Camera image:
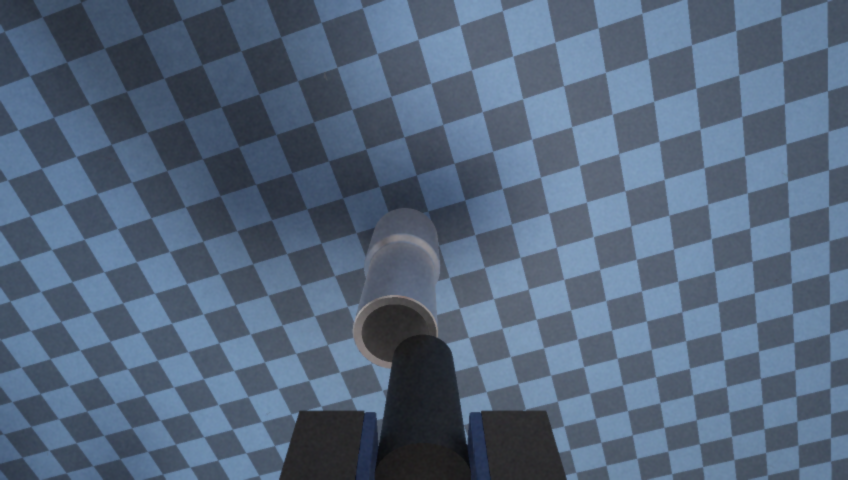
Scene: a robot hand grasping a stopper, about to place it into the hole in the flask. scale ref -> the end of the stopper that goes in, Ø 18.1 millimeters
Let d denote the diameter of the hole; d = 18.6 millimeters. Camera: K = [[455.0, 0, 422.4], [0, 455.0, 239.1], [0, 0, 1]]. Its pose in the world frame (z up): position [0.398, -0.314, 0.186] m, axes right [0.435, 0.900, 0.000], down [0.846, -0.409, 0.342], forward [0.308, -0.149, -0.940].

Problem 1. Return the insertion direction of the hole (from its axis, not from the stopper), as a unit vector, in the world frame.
[0.00, 0.00, -1.00]
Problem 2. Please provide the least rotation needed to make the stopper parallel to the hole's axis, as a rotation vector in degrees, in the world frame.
[0, 0, 0]
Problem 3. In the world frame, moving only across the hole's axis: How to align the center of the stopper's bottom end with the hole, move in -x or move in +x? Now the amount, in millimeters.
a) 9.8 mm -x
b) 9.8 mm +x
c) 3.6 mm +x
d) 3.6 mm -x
a
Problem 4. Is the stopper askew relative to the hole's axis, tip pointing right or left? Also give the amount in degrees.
0 degrees
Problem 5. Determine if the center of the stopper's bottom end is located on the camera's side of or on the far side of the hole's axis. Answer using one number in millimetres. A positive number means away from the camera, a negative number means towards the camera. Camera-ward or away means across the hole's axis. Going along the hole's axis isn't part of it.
6.8
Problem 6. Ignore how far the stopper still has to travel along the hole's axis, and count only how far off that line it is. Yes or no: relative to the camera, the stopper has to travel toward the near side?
Yes
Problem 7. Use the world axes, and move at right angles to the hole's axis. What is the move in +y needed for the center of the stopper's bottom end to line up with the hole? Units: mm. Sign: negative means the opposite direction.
-3.7
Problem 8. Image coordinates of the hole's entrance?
[395, 334]
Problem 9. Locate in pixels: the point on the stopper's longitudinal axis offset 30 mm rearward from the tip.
[422, 443]
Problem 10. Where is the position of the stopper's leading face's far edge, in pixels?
[421, 385]
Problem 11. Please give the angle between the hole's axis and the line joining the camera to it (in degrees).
32 degrees
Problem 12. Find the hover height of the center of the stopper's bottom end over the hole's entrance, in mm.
2.1 mm
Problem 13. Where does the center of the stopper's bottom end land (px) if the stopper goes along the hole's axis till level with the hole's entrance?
[422, 356]
